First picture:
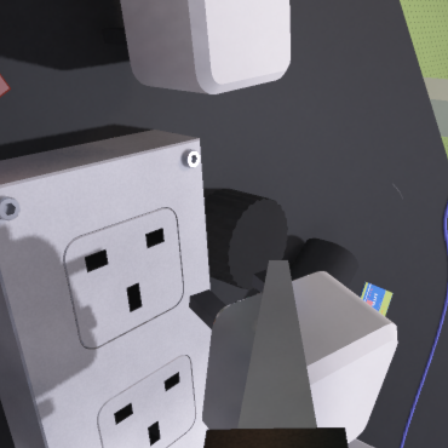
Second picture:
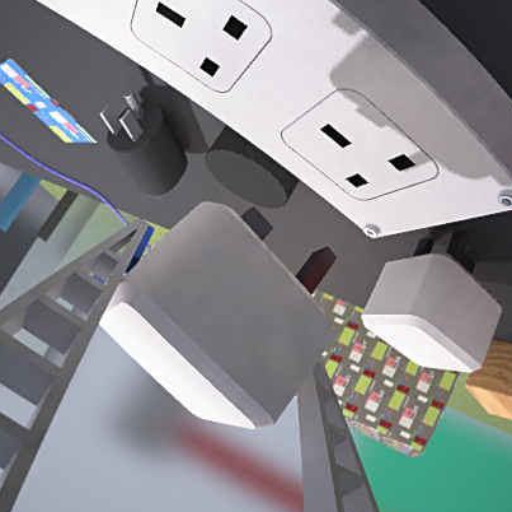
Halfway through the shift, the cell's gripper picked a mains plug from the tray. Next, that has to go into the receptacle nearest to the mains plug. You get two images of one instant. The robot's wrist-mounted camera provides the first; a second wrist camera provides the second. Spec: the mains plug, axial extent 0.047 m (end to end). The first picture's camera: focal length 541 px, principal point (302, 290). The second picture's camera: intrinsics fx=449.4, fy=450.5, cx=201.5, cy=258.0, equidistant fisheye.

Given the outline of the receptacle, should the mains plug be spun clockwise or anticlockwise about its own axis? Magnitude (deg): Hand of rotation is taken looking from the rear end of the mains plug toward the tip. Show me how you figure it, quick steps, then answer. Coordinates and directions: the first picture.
Across its tip, its midline runs from (186, 326) to (263, 297)
Matched to the receptacle, that would run from (186, 326) to (263, 297)
So it's rolled about 0°
So: 0°
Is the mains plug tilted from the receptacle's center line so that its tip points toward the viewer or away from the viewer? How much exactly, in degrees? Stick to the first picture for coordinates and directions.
1° away
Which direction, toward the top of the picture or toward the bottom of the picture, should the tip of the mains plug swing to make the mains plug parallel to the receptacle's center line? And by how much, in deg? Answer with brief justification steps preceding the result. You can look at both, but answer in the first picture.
Tip at (226, 311)
30 mm back along its center line: (292, 373)
If it were straight, that would be at (309, 344)
The difference has a component of 33.0 px toward the bottom of the picture
At about 3.72 px/mm, that's 33.0 / 3.72 = 8.9 mm
Its rear end leans asin(8.9 / 30) = 17° that way, so its tip points toward the top of the picture
So: 17° down
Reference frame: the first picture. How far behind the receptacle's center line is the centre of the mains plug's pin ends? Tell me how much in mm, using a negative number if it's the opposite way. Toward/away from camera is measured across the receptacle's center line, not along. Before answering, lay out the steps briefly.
The first picture: tip at (226, 311), receptacle at (131, 276)
The second picture: tip at (279, 238), receptacle at (354, 152)
Let g be the gap along the axis, d the offset away from the first picture's camera, and s the offset downward in the first picture
s ≈ -1.1 mm
In the first picture it looks 29.1 mm out along the axis: 0.68 g + 0.73 d = 29.1
In the second picture it looks -7.6 mm across the axis (right is positive): -0.87 d - 0.49 s = -7.6
Solving: g = 32.8 mm, d = 9.4 mm
So: 9.4
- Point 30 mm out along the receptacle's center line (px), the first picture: (200, 304)
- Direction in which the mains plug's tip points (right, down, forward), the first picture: [-0.66, -0.54, 0.52]
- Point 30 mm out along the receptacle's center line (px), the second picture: (311, 236)
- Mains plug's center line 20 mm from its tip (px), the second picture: (237, 288)
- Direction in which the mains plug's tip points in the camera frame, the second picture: [0.61, -0.66, 0.44]
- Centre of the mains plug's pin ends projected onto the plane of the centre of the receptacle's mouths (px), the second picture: (327, 149)
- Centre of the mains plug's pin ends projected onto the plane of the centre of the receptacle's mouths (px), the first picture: (152, 281)
